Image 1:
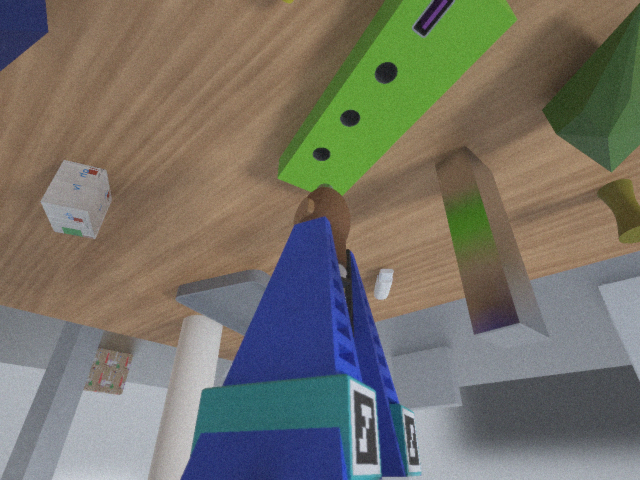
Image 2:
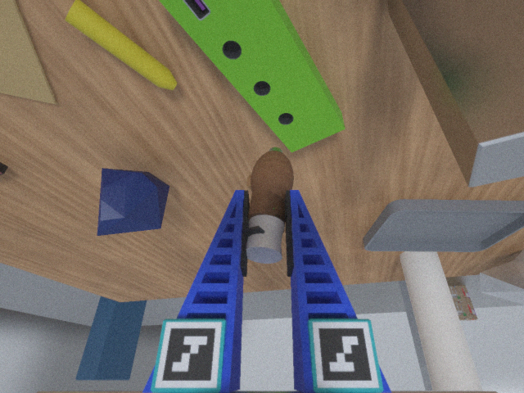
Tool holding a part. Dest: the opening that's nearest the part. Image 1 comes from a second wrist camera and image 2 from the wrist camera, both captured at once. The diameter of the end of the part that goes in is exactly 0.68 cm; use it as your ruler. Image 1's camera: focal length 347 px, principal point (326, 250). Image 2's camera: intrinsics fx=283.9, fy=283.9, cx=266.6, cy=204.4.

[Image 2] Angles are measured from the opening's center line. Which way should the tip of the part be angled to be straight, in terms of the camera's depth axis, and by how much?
Toward the camera, 3°
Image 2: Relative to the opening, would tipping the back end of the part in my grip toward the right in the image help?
Yes
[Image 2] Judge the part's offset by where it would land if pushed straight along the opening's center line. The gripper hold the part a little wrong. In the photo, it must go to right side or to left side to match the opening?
Right side
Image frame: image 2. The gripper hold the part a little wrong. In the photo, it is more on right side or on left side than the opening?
Left side
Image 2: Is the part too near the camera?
Yes
